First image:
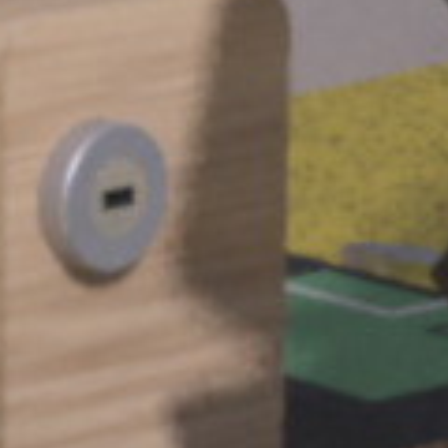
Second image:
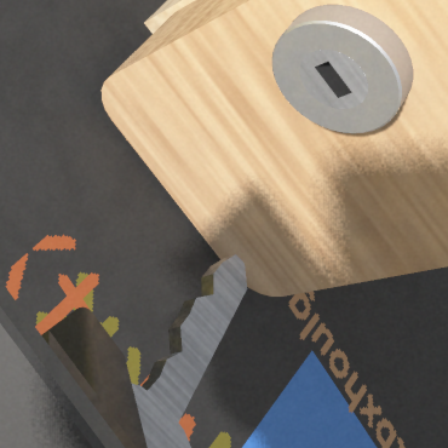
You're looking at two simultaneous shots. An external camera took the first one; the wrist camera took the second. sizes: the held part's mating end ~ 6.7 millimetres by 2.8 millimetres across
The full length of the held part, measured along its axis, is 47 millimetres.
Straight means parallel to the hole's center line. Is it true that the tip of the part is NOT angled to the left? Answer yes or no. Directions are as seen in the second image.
no
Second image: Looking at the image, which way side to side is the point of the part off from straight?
Left
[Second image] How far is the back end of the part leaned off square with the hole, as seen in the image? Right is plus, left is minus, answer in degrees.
5°
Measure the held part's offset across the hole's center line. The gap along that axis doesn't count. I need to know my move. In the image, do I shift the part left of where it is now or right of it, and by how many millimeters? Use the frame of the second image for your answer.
Left of it, 4 mm
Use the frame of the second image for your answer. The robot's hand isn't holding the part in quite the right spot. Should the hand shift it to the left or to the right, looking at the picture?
It should shift it to the left.
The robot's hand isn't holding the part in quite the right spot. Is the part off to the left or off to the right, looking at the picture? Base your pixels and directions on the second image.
It's off to the right.
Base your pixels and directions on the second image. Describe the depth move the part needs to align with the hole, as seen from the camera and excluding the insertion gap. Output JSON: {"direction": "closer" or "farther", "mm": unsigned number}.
{"direction": "closer", "mm": 5}
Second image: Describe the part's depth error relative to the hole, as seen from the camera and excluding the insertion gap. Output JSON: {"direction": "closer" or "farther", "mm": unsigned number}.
{"direction": "farther", "mm": 5}
